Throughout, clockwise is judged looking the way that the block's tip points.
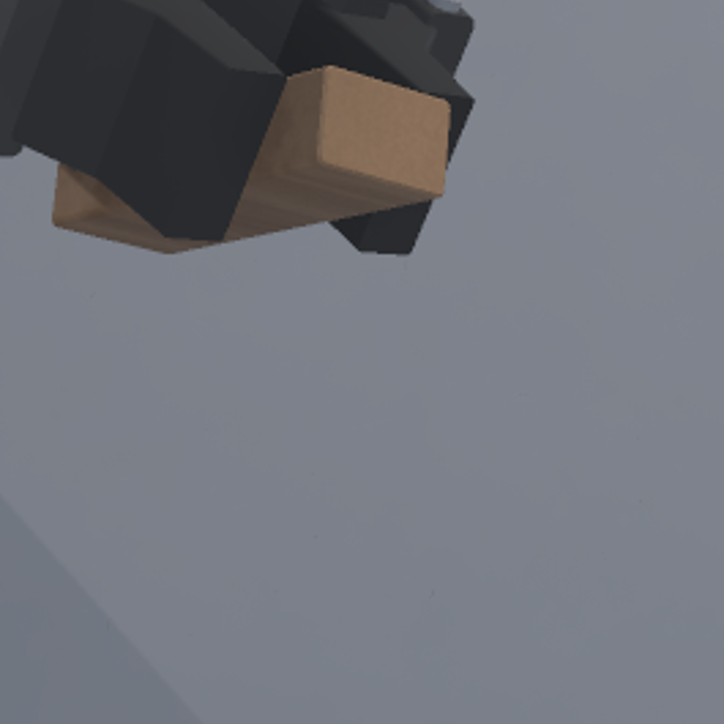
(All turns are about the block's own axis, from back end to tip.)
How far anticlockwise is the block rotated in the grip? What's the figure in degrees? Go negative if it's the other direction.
+8

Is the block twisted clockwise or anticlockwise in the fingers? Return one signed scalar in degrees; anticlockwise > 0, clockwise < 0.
+8
